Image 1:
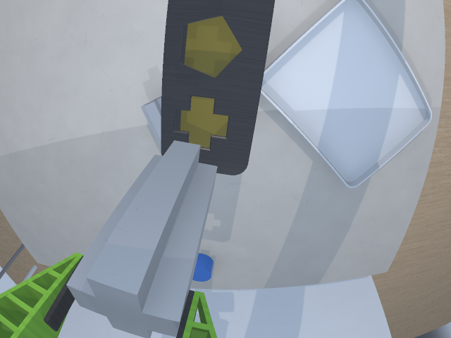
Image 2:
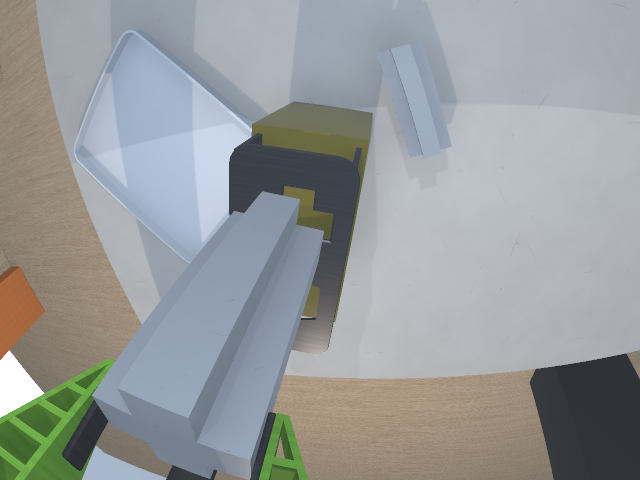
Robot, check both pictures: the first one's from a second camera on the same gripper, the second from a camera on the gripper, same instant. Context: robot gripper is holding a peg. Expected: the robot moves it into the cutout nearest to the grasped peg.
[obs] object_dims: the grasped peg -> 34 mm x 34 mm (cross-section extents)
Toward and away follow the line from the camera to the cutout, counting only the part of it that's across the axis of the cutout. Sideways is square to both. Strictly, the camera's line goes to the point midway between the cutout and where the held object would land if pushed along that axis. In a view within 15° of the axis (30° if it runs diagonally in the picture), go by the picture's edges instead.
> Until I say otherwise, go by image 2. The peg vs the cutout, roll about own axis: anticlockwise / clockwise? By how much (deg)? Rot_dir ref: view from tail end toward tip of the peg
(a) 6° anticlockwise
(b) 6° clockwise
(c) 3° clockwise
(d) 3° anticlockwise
c
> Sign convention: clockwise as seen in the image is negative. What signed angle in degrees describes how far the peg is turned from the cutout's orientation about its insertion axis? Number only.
-3
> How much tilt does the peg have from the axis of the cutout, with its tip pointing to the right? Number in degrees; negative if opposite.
0
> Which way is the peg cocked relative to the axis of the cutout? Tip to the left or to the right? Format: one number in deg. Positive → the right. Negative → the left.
0
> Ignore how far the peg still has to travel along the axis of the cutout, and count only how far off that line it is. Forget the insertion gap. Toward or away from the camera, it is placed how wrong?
Too much toward the camera
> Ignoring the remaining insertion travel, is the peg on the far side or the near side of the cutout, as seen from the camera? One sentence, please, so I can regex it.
It is on the near side.
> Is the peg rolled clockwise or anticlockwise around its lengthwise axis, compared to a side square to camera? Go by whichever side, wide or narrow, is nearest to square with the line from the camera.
anticlockwise
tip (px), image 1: (184, 171)
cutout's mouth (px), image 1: (200, 123)
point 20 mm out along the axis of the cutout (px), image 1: (193, 134)
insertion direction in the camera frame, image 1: [0.09, -0.49, 0.87]
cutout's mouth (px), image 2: (295, 222)
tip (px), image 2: (276, 236)
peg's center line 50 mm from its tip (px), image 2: (224, 333)
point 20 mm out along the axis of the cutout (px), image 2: (285, 242)
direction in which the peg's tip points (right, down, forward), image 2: [0.16, -0.50, 0.85]
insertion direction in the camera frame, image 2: [0.16, -0.50, 0.85]
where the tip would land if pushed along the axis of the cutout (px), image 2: (299, 196)
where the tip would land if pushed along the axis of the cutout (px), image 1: (198, 142)
